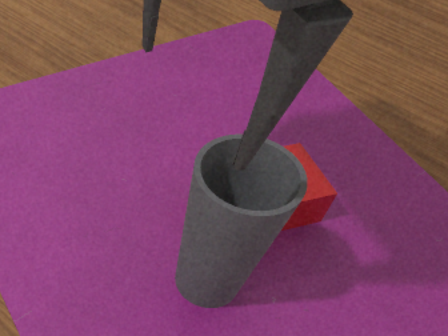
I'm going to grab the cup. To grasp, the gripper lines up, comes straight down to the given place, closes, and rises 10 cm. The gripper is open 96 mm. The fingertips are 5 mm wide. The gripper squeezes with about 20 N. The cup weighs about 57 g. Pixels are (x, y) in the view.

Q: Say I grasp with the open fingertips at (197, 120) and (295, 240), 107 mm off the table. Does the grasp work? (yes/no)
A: yes
